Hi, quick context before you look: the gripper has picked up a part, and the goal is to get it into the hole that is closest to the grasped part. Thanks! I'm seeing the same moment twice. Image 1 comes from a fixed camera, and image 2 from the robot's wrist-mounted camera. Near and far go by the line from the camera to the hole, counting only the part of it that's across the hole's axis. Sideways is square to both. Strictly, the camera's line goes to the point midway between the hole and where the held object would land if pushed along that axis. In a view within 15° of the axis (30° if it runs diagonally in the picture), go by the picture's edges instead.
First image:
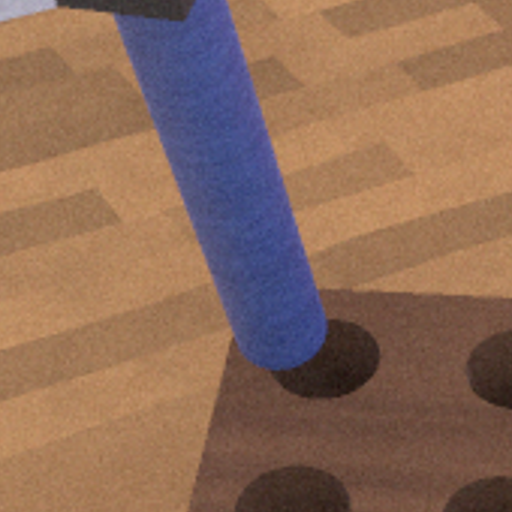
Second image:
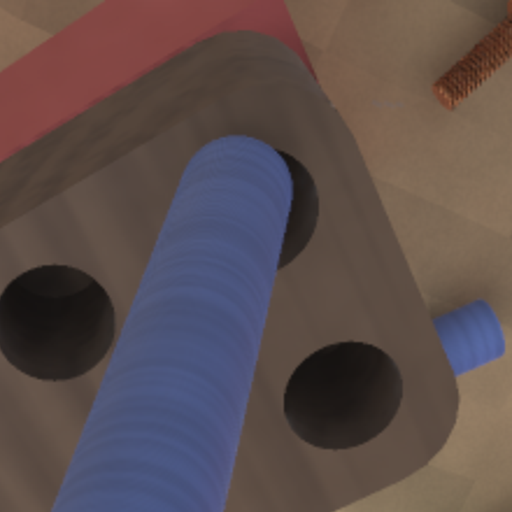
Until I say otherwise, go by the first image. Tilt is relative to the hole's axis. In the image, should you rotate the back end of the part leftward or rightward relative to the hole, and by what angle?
Rightward, 5°

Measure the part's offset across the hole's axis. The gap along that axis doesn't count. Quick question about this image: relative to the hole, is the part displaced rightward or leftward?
It's displaced leftward.

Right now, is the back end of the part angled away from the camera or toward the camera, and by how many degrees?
Toward the camera, 13 degrees

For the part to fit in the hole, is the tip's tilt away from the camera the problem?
Yes

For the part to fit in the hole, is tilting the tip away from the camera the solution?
No
